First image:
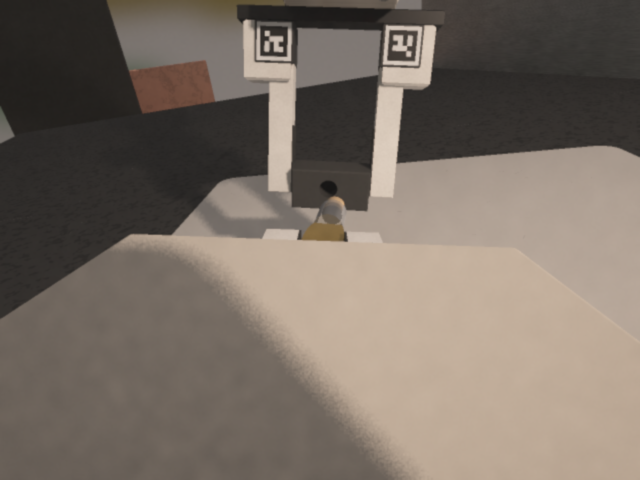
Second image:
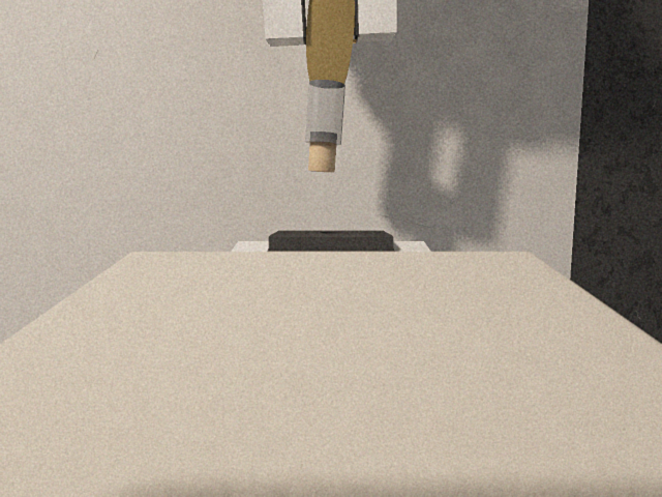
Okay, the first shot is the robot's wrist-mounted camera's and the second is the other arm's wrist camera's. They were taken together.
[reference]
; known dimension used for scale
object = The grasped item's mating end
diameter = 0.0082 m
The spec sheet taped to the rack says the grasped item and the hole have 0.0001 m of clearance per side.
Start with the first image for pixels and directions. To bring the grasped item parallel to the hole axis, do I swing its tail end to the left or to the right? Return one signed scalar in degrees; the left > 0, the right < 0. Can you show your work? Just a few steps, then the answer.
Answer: Tip at [334, 205]
30 mm back along its center line: [326, 233]
If it were straight, that would be at [331, 237]
The difference has a component of 6.0 px to the left
At about 2.81 px/mm, that's 6.0 / 2.81 = 2.1 mm
Its tail end leans asin(2.1 / 30) = 4° that way, so its tip points to the right
Answer: -4
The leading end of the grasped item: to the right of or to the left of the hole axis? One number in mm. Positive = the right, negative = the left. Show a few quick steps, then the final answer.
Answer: Tip at [334, 205], hole at [328, 189]
Gap along the axis ≈ 18.8 mm
Pushed straight in, it lands at [336, 190]
Its miss has a component of 8.2 px to the right
Scale that way ≈ 2.14 px/mm
Offset = 8.2 / 2.14 = 3.8 mm
Answer: 3.8
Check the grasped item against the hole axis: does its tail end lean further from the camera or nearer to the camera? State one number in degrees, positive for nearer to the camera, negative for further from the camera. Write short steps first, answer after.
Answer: Tip at [334, 205]
30 mm back along its center line: [326, 233]
If it were straight, that would be at [331, 237]
The difference has a component of 3.4 px nearer to the camera
At about 2.51 px/mm, that's 3.4 / 2.51 = 1.4 mm
Its tail end leans asin(1.4 / 30) = 3° that way, so its tip points further from the camera
Answer: 3
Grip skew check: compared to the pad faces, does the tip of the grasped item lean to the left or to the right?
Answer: right
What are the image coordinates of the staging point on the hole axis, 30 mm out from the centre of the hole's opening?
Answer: [324, 214]
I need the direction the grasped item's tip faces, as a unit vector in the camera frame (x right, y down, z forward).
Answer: [0.14, -0.40, 0.90]
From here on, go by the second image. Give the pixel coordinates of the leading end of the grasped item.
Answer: [321, 171]
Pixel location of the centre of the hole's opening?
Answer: [333, 232]
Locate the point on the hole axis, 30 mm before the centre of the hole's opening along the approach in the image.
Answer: [333, 134]
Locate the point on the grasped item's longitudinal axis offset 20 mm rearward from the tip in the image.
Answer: [325, 104]
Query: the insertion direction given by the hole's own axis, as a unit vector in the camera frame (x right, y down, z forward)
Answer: [0.00, 0.99, 0.11]
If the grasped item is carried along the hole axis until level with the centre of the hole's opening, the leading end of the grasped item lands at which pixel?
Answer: [321, 232]
